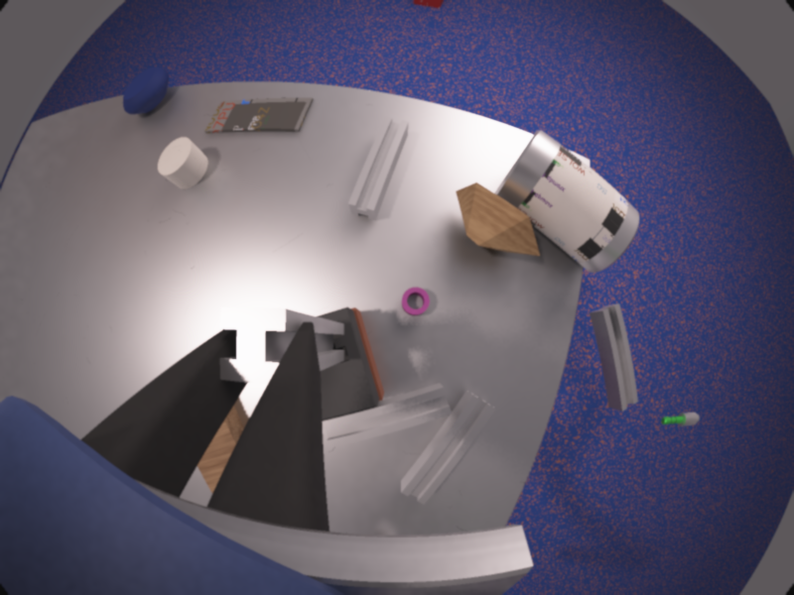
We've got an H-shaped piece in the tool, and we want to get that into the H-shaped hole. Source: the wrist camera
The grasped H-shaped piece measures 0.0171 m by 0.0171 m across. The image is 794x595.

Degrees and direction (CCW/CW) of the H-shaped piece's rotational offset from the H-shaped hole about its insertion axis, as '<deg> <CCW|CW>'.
17 CW
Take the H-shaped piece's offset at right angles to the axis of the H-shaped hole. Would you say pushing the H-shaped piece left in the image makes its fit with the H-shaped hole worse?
No
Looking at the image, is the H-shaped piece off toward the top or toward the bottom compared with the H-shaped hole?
It's off toward the top of the image.
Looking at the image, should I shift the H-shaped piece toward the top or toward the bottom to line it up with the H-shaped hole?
Shift it toward the bottom of the image.
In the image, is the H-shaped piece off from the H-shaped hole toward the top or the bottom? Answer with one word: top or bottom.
top
